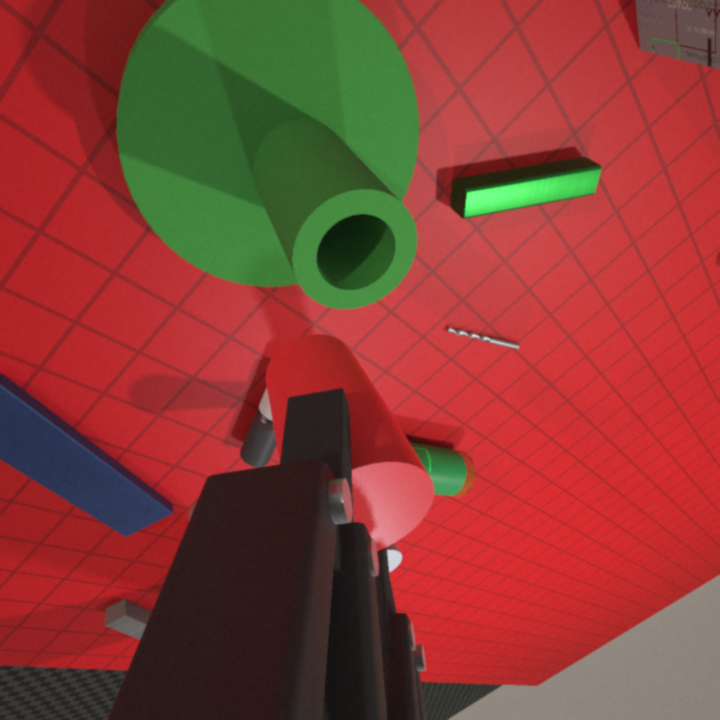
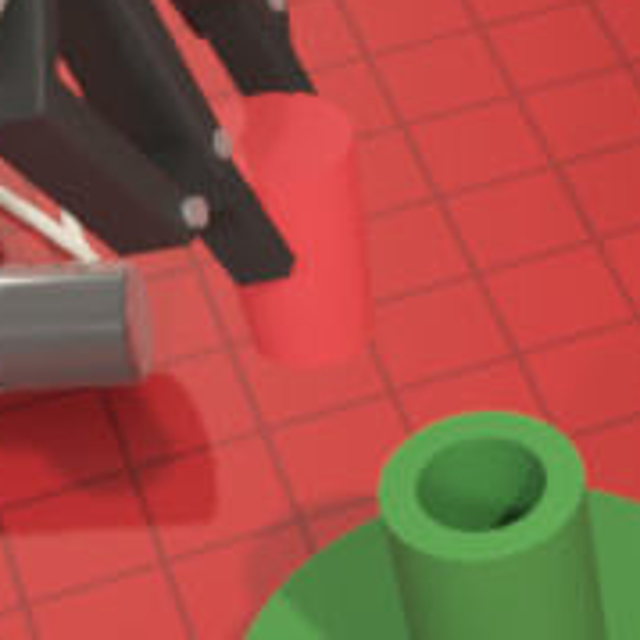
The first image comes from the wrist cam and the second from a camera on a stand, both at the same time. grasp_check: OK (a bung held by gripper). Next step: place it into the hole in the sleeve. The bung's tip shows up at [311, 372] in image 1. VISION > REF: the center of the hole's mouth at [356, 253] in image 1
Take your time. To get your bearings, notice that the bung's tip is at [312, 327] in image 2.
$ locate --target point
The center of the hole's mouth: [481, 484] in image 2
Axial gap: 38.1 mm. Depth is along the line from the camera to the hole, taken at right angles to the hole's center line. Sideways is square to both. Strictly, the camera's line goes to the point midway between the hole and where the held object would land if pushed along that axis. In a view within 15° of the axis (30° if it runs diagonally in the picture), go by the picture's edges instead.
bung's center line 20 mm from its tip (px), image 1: [334, 432]
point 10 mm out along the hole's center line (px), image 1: [368, 270]
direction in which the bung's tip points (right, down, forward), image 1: [-0.30, -0.58, 0.76]
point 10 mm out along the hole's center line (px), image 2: [474, 446]
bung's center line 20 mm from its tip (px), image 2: [294, 236]
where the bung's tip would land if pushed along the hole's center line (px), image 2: [348, 479]
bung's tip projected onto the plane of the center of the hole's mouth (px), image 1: [278, 287]
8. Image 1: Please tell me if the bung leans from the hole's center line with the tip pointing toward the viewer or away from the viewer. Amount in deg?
away, 3°
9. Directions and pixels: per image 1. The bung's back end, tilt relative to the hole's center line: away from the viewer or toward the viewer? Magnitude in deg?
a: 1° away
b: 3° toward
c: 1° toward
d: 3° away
b
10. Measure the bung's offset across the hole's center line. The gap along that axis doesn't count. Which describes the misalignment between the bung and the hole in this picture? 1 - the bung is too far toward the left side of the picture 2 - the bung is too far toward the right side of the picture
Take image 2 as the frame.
1
